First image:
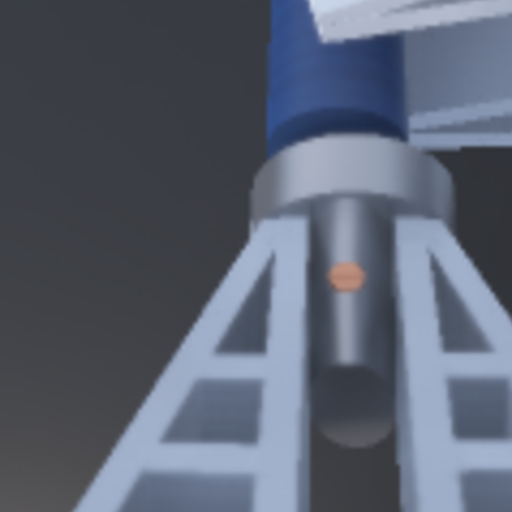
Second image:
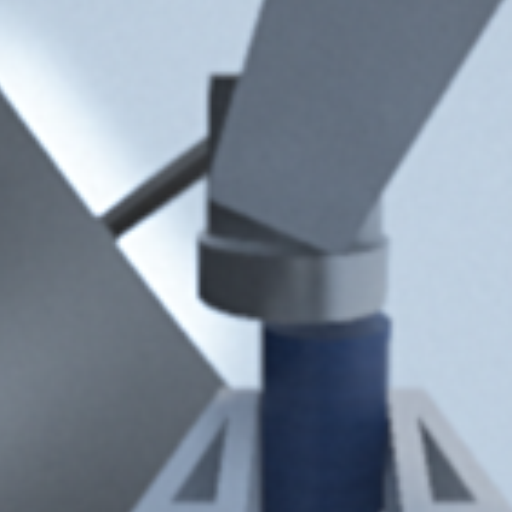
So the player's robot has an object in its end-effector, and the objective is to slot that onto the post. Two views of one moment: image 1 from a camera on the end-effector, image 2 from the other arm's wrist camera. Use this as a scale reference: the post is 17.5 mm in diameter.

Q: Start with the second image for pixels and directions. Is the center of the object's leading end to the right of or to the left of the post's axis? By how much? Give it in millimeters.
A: left, 4.4 mm

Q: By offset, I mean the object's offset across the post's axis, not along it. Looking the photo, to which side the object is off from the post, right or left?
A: Left

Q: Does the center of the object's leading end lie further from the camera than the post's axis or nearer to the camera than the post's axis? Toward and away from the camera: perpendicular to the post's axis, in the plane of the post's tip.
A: nearer
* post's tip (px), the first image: (337, 151)
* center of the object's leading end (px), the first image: (353, 193)
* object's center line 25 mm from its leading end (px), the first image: (352, 377)
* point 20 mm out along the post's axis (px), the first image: (338, 296)
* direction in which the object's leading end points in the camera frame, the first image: [-0.01, -0.76, 0.65]
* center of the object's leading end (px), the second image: (291, 298)
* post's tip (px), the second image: (325, 319)
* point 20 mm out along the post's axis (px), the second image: (328, 169)
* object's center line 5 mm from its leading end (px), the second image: (292, 260)
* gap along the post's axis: 3.3 mm
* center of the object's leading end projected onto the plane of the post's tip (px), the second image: (291, 322)
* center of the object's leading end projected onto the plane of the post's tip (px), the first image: (353, 171)
